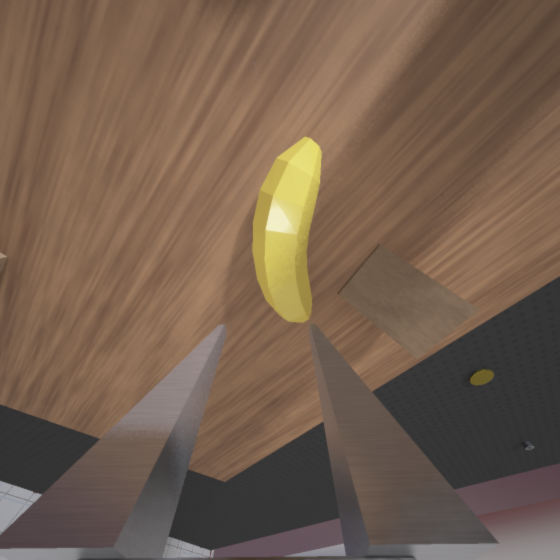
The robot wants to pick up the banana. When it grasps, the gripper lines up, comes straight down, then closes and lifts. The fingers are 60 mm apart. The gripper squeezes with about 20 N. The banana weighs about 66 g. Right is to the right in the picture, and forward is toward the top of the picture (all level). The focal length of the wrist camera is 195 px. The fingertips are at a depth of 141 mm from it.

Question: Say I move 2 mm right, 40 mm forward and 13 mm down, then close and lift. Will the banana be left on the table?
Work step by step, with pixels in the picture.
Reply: Open fingertips: [226, 270] and [313, 269]
Their height above the table: 10 mm
Way in: clear.
The fingers overlap it by 20 mm from their tips.
Width at the pads: 34 mm
Once gripped, the pads press on it head-on.
Weight: about 66 g
Center of mass: [286, 251], 15 mm horizontally from the middle of where it's gripped
The pads can hold that.
Answer: No.

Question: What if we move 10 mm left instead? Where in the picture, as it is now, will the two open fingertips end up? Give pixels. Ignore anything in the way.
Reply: [211, 328] and [294, 327]

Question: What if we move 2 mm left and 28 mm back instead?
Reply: [228, 356] and [304, 355]

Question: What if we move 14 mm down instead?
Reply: [230, 317] and [306, 316]

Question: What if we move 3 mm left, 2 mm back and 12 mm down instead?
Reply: [225, 320] and [302, 319]
